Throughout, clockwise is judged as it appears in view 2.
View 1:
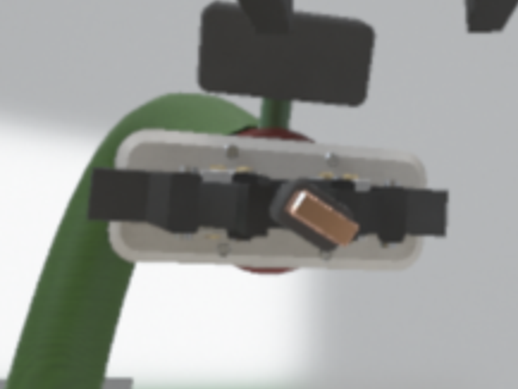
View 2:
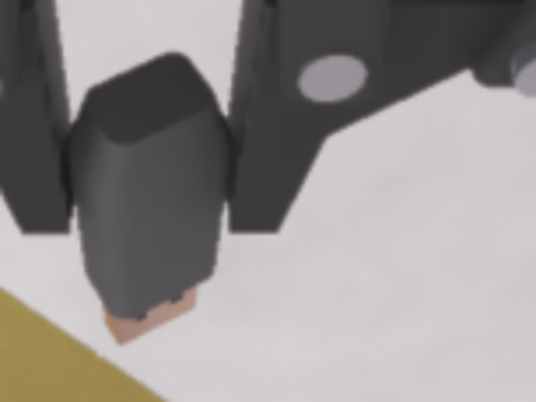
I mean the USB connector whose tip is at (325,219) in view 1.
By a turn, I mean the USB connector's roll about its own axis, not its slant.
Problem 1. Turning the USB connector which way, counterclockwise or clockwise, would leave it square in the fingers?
Clockwise
